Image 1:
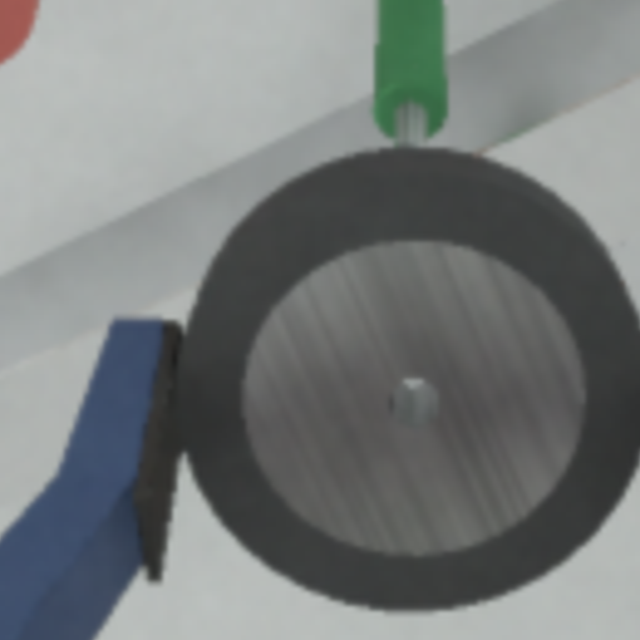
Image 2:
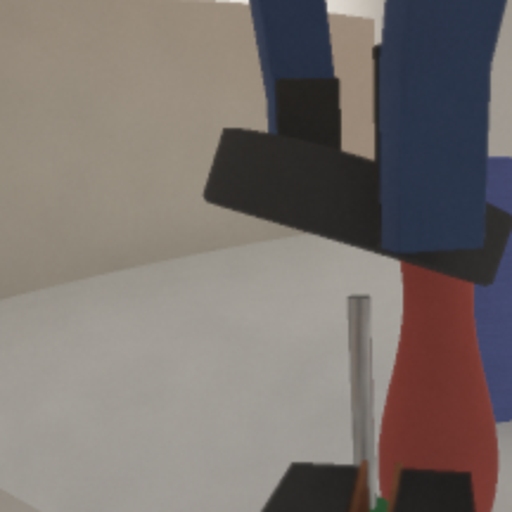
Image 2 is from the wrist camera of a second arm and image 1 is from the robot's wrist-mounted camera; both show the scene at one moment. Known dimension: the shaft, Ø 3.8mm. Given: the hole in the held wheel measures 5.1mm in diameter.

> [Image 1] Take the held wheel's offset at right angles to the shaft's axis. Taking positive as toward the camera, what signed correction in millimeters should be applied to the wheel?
+1.8 mm
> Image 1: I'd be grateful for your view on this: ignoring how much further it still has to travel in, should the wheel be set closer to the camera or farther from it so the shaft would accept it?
closer
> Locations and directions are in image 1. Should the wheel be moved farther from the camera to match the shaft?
No
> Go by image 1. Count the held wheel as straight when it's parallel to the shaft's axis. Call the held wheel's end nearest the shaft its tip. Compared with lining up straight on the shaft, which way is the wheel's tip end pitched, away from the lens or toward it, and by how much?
Away from the lens, 20.2°
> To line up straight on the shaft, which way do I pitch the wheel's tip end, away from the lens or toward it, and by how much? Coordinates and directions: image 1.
Toward the lens, 20.2°
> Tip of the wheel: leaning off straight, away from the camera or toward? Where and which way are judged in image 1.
Away
